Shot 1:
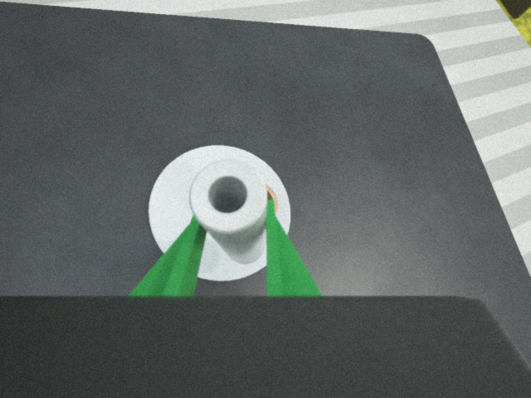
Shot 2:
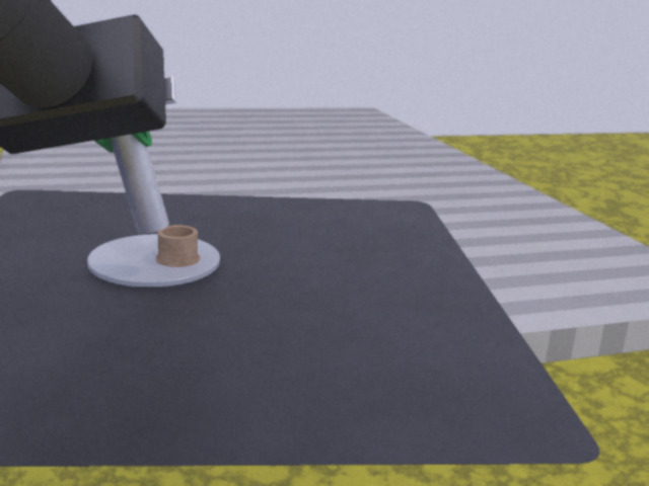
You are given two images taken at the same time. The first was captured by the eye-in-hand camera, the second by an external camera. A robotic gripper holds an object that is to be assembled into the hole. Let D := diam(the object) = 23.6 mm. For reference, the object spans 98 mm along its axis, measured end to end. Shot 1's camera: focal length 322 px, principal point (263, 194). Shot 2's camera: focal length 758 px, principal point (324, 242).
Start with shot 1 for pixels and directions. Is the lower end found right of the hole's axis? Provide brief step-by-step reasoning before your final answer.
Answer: Lower end at (245, 244), hole at (256, 202)
Gap along the axis ≈ 14.0 mm
Pushed straight in, it lands at (241, 248)
Its miss has a component of 14.3 px left
Scale that way ≈ 1.51 px/mm
Offset = 14.3 / 1.51 = 9.5 mm
Answer: no
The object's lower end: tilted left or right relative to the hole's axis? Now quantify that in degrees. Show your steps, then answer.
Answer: Lower end at (245, 244)
50 mm back along its center line: (239, 226)
If it were straight, that would be at (265, 221)
The difference has a component of 25.8 px left
At about 2.2 px/mm, that's 25.8 / 2.2 = 11.7 mm
Its back end leans asin(11.7 / 50) = 14° that way, so its lower end points right
Answer: 14 degrees right
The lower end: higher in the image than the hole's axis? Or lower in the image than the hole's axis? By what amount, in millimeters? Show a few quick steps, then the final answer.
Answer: Lower end at (245, 244), hole at (256, 202)
Gap along the axis ≈ 14.0 mm
Pushed straight in, it lands at (241, 248)
Its miss has a component of 47.5 px down in the image
Scale that way ≈ 1.49 px/mm
Offset = 47.5 / 1.49 = 31.9 mm
Answer: 31.9 mm lower
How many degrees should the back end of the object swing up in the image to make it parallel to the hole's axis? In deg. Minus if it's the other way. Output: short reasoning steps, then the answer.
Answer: Lower end at (245, 244)
50 mm back along its center line: (239, 226)
If it were straight, that would be at (265, 221)
The difference has a component of 6.5 px down in the image
At about 2.17 px/mm, that's 6.5 / 2.17 = 3.0 mm
Its back end leans asin(3.0 / 50) = 3° that way, so its lower end points up in the image
Answer: 3
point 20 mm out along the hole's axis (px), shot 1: (263, 191)
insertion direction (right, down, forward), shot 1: [-0.23, 0.35, 0.91]
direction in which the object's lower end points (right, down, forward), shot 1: [0.00, 0.30, 0.95]
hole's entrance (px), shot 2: (177, 231)
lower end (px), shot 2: (153, 227)
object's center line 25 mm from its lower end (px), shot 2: (143, 195)
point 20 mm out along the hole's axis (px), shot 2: (177, 207)
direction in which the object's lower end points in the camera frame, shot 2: [0.18, 0.91, 0.38]
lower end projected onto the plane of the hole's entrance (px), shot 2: (153, 244)
